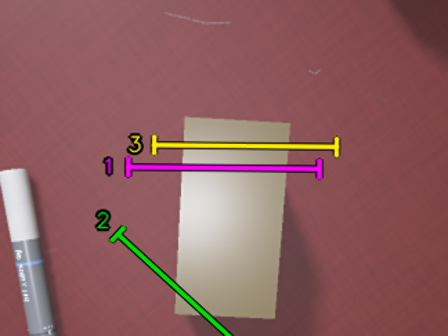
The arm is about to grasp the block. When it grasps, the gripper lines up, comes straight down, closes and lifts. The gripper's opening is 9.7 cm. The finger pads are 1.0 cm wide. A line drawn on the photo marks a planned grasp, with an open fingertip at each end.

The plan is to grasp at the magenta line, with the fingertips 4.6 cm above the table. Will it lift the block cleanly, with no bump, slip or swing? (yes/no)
yes
